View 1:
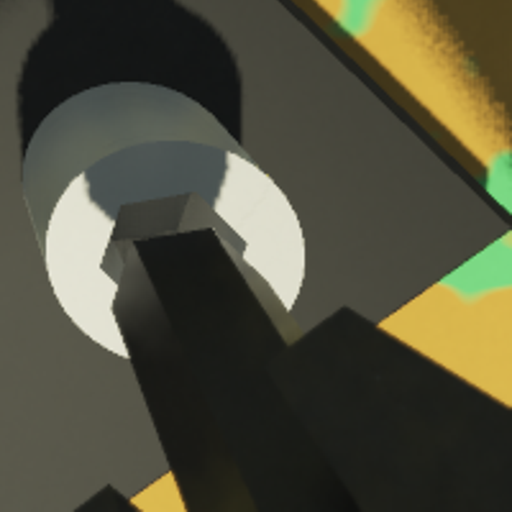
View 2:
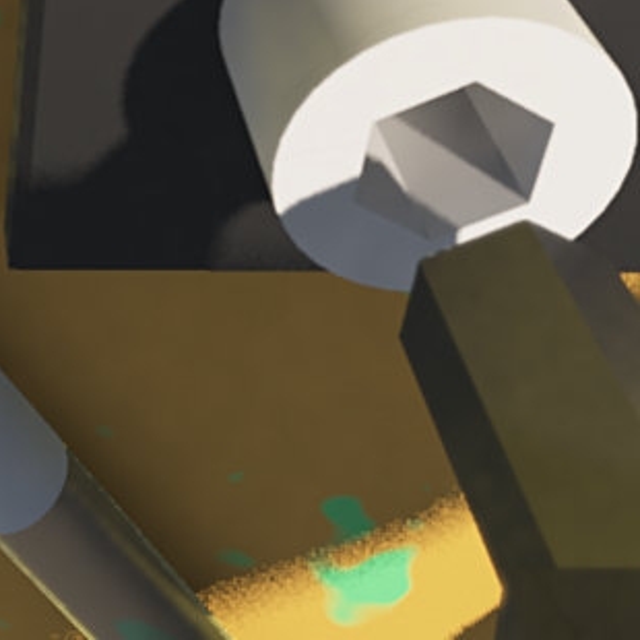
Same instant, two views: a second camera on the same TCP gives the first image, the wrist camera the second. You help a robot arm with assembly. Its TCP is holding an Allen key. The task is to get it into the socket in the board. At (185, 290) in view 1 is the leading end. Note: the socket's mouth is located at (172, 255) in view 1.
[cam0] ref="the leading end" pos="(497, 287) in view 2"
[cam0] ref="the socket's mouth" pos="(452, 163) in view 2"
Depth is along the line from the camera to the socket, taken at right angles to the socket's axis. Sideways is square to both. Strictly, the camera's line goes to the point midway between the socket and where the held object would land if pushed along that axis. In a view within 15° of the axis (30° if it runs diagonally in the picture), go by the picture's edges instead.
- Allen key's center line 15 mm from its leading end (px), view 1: (267, 446)
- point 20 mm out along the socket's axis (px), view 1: (282, 448)
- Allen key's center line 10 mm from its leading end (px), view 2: (597, 486)
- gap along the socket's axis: 6.6 mm
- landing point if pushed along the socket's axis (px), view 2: (445, 186)
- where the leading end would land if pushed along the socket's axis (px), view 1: (158, 241)
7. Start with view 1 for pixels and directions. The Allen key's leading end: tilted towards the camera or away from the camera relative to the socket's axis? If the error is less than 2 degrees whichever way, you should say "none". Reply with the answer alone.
none
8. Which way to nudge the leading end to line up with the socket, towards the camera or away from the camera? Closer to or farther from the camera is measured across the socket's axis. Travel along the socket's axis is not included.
away
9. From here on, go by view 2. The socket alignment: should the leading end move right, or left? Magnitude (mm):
right, 0.8 mm
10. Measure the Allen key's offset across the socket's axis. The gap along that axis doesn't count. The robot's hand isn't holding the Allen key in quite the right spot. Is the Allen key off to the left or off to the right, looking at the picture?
It's off to the left.
